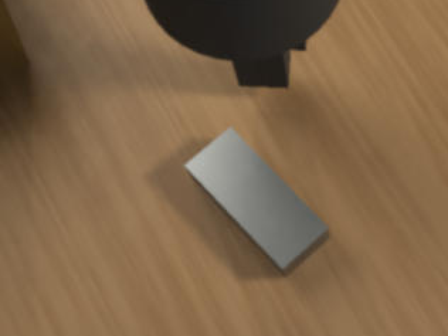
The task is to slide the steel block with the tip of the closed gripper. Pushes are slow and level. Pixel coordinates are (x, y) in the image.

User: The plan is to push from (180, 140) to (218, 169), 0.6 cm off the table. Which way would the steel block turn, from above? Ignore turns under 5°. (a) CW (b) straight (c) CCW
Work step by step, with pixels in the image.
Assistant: In the image, it goes mostly right.
The center of mass is at (258, 202).
The push's line passes through the center of mass.
Pushing right, through the center of mass, slides it with almost no turn.
Answer: b
